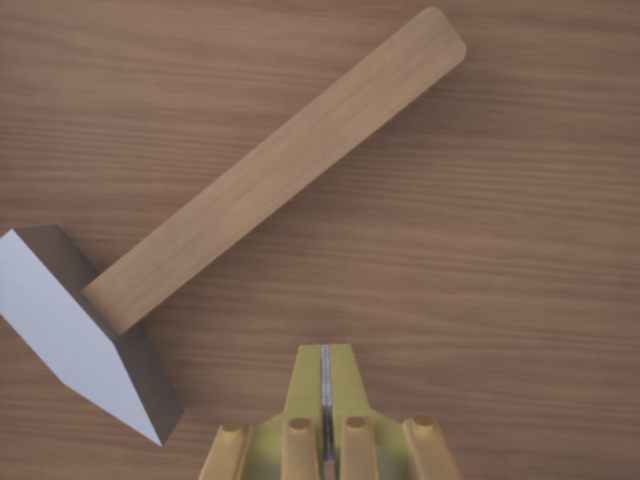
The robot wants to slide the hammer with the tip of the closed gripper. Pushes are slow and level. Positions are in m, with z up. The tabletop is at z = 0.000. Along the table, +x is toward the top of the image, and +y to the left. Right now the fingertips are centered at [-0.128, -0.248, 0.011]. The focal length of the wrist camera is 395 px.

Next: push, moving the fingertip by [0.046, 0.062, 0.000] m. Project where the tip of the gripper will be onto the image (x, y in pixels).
[146, 236]

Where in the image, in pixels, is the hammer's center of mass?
[99, 306]

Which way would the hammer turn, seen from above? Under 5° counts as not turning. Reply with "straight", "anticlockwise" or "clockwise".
anticlockwise

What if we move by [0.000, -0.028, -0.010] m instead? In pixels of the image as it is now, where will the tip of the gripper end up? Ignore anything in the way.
[399, 355]
